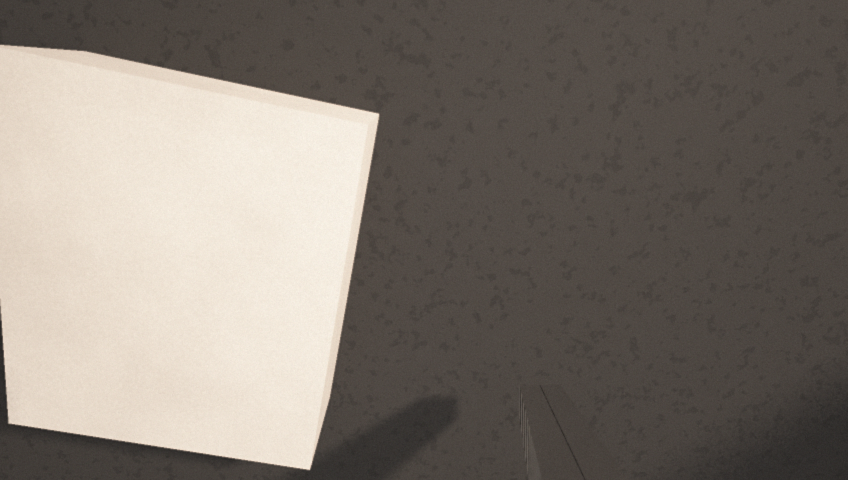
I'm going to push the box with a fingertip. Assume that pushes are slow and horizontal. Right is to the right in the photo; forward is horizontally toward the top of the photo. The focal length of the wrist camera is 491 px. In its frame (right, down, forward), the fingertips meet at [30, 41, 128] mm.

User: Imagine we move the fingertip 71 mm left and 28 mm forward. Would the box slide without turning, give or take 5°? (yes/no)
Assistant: yes
